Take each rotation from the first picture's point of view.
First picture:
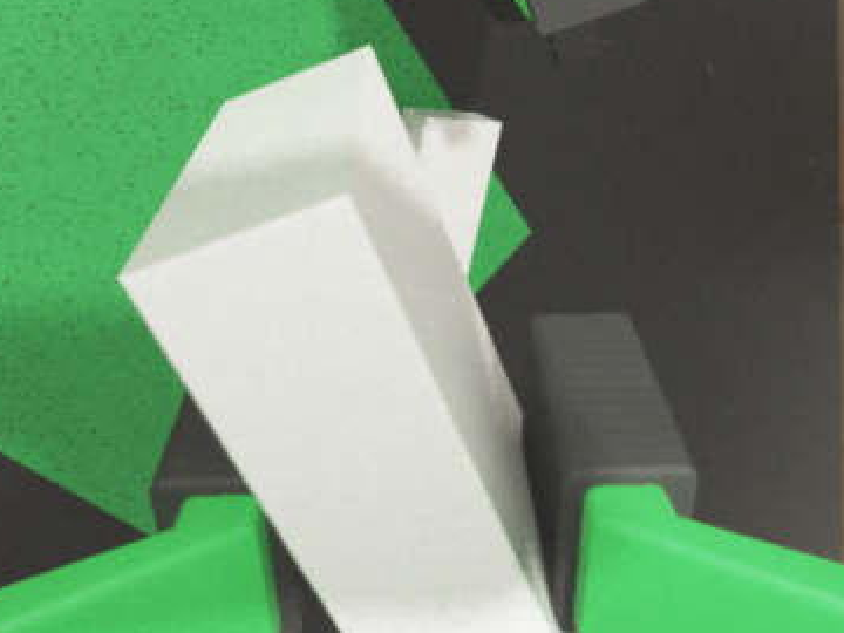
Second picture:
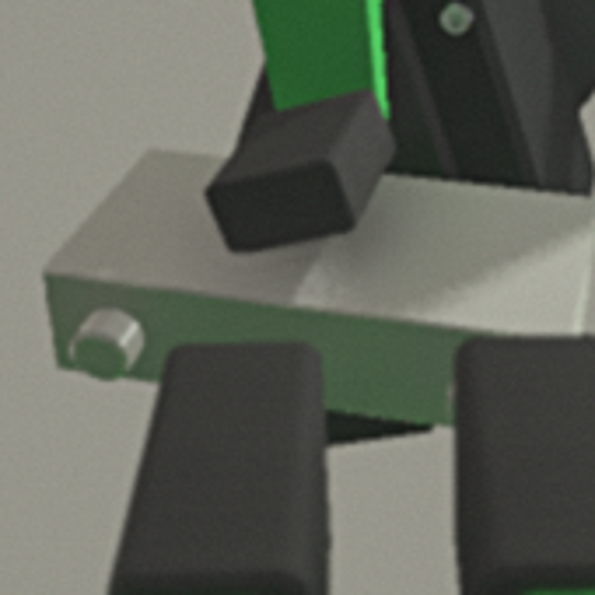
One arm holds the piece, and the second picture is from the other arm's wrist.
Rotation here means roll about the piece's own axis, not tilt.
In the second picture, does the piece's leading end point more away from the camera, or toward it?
Toward
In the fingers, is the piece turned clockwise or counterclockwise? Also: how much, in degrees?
19.9 deg counterclockwise
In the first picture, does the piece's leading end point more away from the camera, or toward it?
Away
